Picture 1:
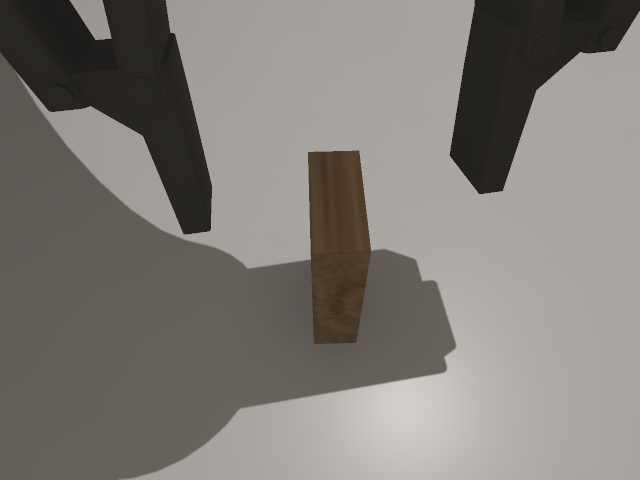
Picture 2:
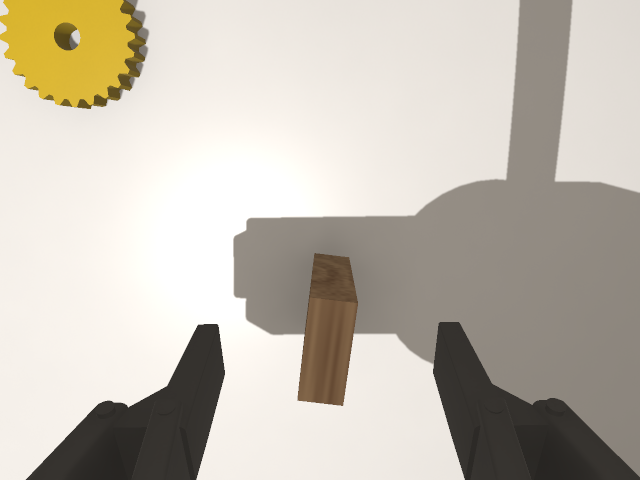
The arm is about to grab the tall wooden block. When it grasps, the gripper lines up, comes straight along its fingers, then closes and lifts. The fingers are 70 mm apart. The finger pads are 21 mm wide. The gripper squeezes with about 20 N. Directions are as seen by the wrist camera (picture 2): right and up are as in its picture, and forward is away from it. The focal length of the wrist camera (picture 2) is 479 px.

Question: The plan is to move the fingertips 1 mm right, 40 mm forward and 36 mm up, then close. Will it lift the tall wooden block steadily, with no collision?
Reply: Yes.

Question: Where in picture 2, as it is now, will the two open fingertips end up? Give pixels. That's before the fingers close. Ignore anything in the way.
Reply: [245, 239] and [415, 237]
